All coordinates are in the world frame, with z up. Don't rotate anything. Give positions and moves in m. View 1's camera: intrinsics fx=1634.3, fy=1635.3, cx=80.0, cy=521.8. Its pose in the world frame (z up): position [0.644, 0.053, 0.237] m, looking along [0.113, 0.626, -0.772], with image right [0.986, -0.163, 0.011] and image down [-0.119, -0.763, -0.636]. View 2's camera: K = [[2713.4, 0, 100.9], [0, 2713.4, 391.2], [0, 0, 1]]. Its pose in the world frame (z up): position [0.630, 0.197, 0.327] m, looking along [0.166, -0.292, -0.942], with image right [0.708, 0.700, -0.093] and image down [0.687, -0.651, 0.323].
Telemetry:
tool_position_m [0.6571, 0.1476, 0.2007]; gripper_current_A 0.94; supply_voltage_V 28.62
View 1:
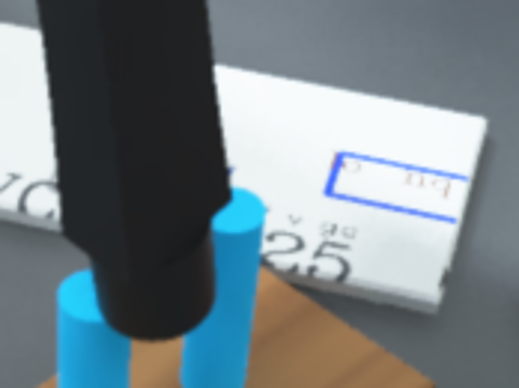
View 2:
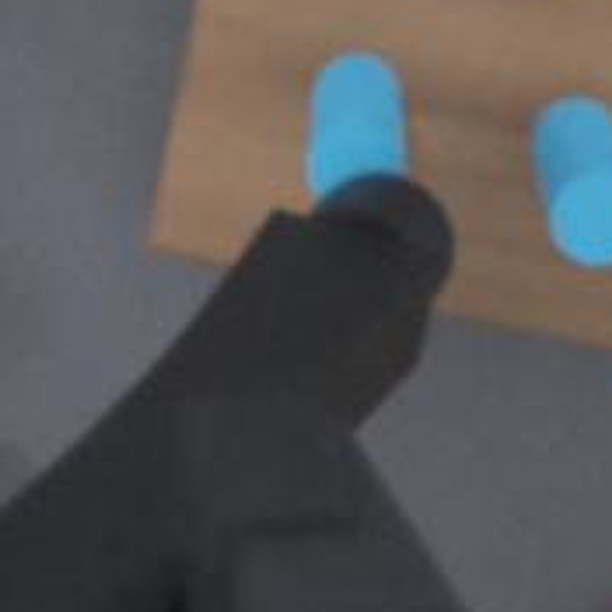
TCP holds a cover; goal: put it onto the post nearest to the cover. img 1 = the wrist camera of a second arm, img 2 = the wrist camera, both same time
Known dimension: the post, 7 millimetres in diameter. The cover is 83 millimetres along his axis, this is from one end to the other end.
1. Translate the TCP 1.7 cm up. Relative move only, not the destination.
[0.0000, 0.0000, 0.0170]
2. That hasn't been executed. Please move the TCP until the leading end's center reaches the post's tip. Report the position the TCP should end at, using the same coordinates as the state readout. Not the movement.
[0.6519, 0.1499, 0.1992]
